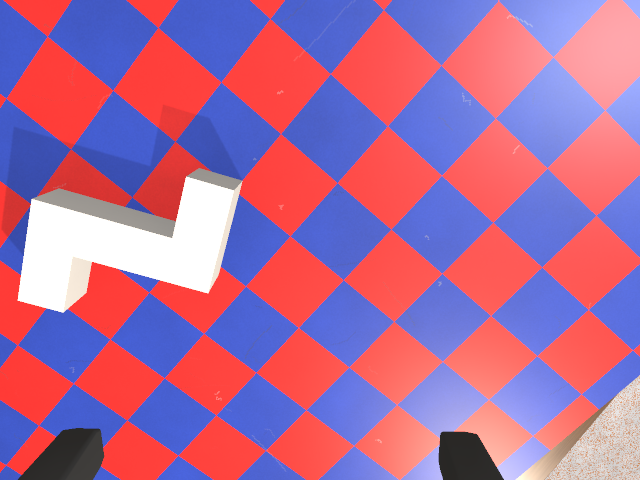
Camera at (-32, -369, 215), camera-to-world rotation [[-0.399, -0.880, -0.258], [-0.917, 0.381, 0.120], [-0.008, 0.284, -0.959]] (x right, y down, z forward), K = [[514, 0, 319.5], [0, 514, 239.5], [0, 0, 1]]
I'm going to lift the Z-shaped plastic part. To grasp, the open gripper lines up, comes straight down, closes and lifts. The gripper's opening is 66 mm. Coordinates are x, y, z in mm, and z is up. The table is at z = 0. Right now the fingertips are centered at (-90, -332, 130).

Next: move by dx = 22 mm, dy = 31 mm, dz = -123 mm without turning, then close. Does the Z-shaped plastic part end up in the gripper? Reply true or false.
false

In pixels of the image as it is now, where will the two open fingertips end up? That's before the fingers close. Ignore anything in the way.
(132, 233) and (289, 235)

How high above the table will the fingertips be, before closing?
7 mm

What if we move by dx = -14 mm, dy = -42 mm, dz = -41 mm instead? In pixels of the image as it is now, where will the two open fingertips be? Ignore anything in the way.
(324, 331) and (570, 333)

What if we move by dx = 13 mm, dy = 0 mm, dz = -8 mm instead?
(86, 367) and (408, 370)

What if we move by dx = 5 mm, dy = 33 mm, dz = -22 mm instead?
(11, 413) and (283, 416)

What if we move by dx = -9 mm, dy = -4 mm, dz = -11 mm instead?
(159, 436) and (458, 439)

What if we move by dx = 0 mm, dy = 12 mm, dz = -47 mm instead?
(134, 348) and (365, 350)

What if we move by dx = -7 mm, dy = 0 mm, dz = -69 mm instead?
(200, 320) and (401, 322)

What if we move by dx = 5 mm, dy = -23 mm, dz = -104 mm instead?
(260, 232) and (433, 233)
